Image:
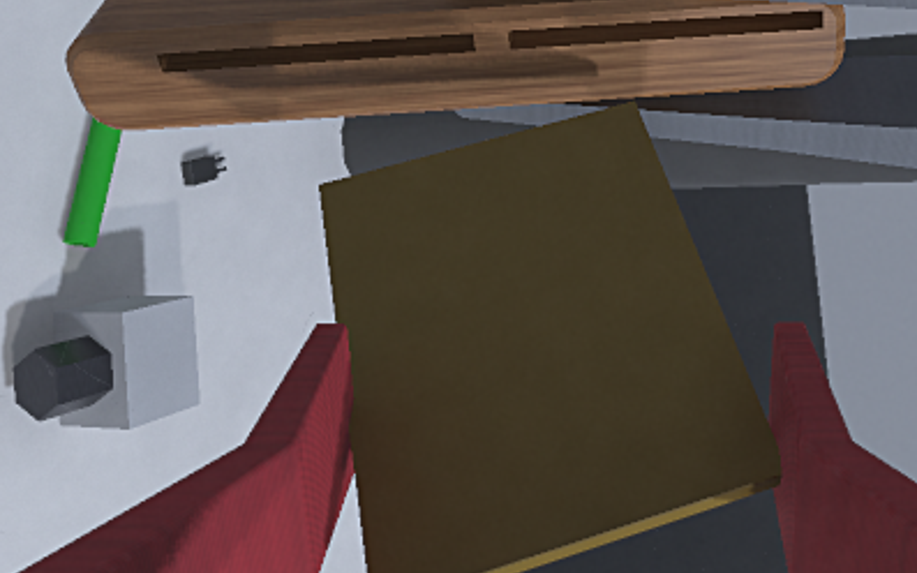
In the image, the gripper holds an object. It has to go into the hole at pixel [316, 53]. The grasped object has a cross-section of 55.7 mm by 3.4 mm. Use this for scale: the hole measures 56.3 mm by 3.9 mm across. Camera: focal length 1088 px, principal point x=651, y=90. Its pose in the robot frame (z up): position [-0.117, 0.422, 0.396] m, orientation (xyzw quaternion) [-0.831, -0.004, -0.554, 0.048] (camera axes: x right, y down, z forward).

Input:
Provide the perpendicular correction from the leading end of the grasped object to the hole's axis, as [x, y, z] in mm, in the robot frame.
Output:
[-18.4, 9.2, -24.0]
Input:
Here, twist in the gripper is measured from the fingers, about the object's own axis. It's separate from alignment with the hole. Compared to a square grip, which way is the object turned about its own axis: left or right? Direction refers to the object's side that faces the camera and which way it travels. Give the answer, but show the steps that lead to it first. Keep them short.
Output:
Across its leading end, its midline runs from x=321, y=189 to x=635, y=106
Square in the fingers, that would run from x=318, y=181 to x=635, y=114
So it's rolled about 4° left
So: left
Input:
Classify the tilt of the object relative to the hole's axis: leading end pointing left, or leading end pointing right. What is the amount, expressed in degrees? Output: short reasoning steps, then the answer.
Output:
Leading end at x=482, y=147
50 mm back along its center line: x=549, y=398
If it were straight, that would be at x=448, y=369
The difference has a component of 110.1 px right
At about 7.12 px/mm, that's 110.1 / 7.12 = 15.5 mm
Its tail end leans asin(15.5 / 50) = 18° that way, so its leading end points left
So: 18° left
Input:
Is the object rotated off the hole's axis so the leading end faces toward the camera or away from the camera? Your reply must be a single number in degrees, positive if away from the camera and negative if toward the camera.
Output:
-6
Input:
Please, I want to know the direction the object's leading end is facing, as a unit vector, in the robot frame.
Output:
[0.46, 0.75, -0.48]
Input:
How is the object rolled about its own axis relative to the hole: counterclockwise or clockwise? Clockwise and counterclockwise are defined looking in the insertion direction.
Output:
counterclockwise
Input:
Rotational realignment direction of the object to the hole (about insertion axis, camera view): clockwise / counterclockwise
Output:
clockwise
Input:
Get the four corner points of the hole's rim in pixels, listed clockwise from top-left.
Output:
x=155, y=54, x=472, y=33, x=476, y=51, x=162, y=72
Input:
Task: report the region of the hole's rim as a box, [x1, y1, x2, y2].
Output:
[155, 33, 476, 72]
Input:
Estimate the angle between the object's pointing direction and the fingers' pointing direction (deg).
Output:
29
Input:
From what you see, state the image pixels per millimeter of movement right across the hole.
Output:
5.8
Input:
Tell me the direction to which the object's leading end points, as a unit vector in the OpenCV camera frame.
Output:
[-0.30, -0.68, 0.67]
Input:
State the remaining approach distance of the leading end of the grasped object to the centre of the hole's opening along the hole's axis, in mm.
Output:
14.5 mm
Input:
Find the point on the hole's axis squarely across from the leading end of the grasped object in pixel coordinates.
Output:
x=298, y=99
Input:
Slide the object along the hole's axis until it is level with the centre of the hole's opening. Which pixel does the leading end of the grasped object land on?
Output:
x=489, y=99
